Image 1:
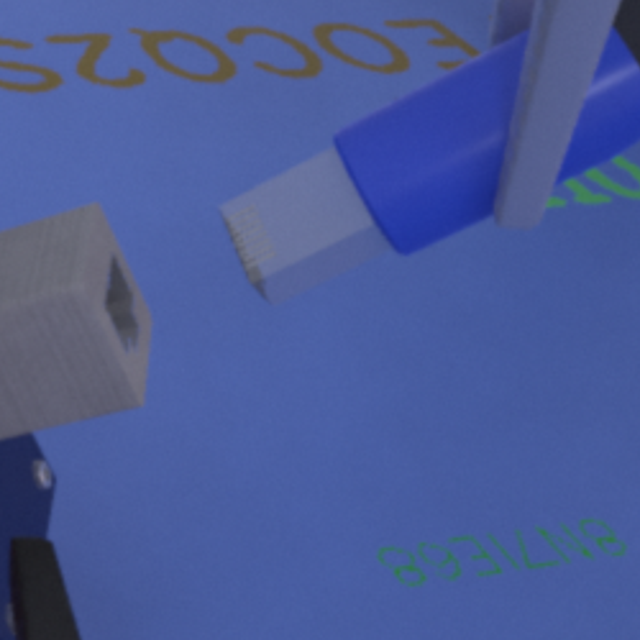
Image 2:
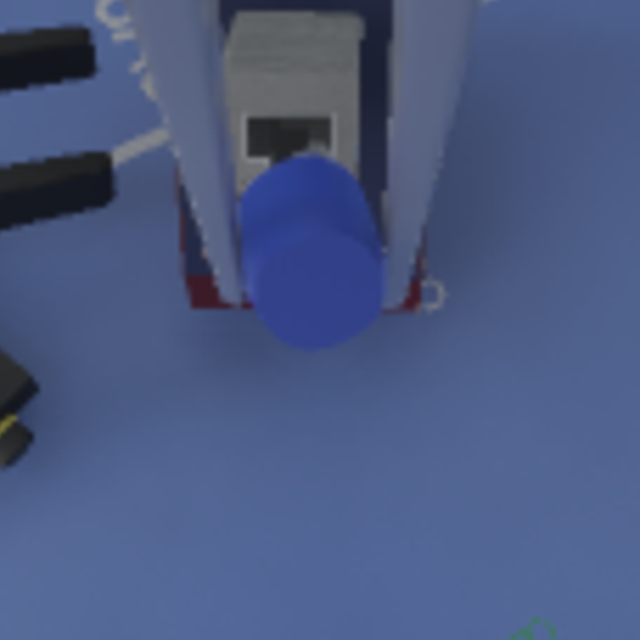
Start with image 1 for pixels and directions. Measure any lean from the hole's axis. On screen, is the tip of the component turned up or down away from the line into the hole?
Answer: down
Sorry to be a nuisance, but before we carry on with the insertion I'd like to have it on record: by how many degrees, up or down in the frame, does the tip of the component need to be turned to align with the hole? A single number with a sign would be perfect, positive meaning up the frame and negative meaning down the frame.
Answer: +12°
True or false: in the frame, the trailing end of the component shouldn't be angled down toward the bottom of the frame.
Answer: False
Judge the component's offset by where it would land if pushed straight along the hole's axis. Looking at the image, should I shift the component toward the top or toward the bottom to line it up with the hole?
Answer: Shift it toward the bottom of the image.
